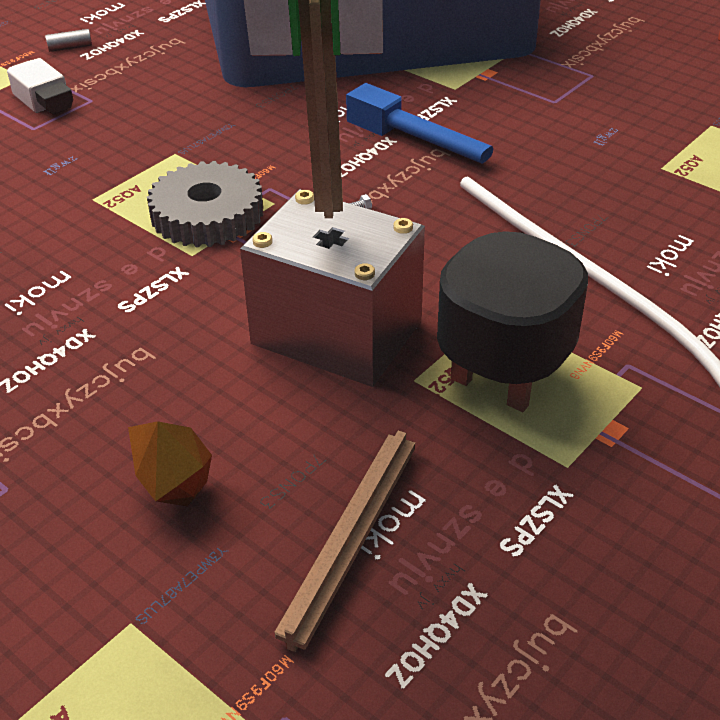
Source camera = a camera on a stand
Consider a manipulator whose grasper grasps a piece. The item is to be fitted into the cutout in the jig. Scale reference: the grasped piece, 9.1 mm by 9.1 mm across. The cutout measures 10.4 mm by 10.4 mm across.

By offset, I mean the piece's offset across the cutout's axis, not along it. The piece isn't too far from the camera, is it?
Yes, it is.
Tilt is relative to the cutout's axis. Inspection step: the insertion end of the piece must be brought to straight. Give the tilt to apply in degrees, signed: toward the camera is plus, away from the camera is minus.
9.5°
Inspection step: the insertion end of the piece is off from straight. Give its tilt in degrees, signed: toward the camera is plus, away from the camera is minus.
-9.5°
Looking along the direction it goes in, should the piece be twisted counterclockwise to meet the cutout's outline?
No.
